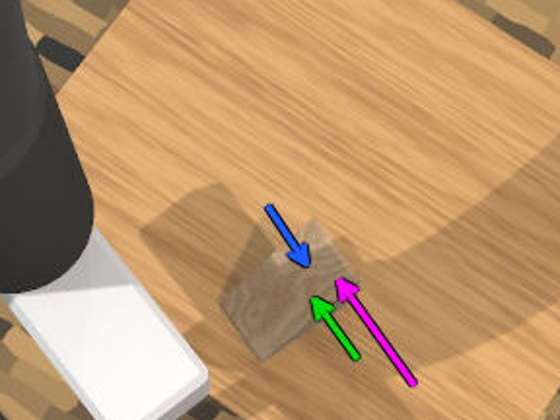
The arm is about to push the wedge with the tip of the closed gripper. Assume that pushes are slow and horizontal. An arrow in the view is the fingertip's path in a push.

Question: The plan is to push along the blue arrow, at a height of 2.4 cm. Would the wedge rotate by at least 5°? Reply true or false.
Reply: true
